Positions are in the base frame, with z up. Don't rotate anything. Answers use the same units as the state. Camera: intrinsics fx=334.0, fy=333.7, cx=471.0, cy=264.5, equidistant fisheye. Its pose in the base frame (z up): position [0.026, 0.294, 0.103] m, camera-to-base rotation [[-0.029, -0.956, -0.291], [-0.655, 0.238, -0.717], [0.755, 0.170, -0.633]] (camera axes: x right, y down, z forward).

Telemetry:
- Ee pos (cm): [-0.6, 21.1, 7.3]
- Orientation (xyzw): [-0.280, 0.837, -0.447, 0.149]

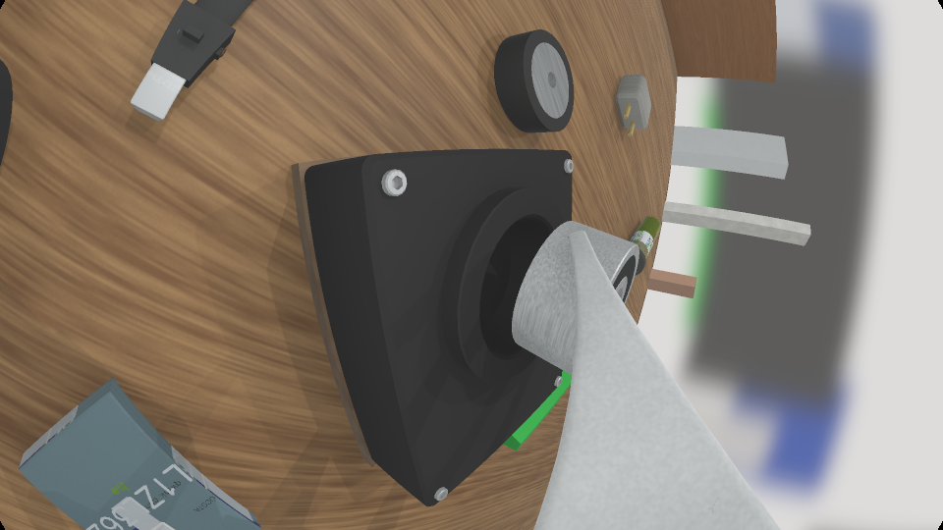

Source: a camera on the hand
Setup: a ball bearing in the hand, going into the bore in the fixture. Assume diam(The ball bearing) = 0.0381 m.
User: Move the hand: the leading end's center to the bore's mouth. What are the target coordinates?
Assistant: [-0.6, 21.8, 6.9]
